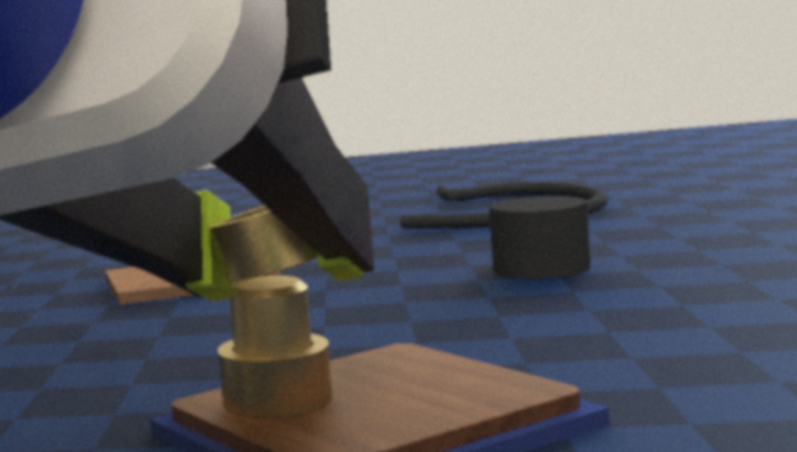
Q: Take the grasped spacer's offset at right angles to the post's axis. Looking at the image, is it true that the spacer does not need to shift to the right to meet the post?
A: Yes
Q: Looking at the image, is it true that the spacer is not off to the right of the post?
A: No
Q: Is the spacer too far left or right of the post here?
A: right
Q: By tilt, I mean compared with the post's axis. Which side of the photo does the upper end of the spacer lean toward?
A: The left.
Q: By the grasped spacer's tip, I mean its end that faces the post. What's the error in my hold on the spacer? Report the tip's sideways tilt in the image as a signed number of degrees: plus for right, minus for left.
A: 13°
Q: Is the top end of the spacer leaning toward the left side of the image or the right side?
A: Left side
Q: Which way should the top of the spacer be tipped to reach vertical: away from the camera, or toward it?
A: toward
